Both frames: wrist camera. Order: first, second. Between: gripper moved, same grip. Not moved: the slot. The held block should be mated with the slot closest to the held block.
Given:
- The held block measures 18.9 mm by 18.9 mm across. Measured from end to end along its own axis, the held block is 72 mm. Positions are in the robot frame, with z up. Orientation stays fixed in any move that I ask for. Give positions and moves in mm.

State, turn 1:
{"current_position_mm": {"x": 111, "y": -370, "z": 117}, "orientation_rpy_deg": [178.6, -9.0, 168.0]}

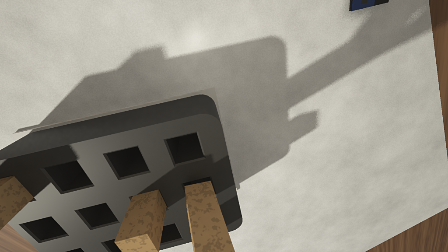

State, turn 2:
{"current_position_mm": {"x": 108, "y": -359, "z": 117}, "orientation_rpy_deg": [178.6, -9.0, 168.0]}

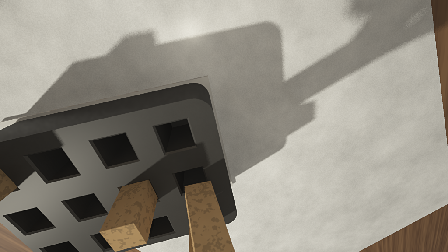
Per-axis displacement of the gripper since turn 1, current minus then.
{"x": -3, "y": 11, "z": 0}
